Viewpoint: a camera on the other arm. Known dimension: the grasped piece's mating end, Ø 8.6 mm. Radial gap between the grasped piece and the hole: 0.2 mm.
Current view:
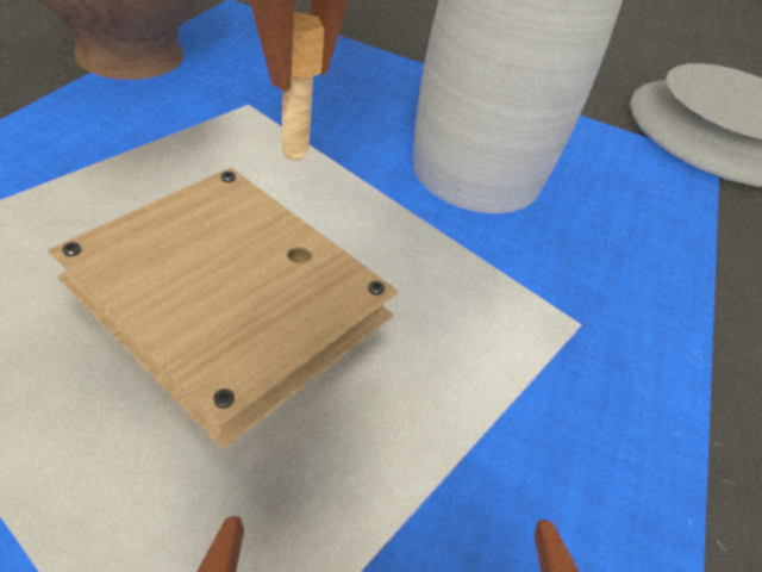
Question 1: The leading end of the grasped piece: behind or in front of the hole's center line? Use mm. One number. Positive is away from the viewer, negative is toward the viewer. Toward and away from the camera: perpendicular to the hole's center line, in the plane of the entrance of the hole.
7.4

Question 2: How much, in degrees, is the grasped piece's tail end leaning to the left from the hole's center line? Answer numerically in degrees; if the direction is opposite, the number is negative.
0

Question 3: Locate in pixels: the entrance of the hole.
[299, 253]

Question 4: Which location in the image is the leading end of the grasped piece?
[294, 158]

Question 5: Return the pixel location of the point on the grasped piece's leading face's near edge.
[294, 162]

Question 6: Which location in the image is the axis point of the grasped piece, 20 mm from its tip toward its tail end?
[297, 102]

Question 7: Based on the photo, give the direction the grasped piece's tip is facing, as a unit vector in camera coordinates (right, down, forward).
[-0.13, 0.69, 0.71]

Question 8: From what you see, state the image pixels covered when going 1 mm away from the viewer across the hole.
1.9

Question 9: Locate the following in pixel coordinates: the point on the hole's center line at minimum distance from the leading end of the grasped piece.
[303, 172]

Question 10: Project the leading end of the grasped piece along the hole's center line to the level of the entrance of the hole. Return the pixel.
[291, 239]
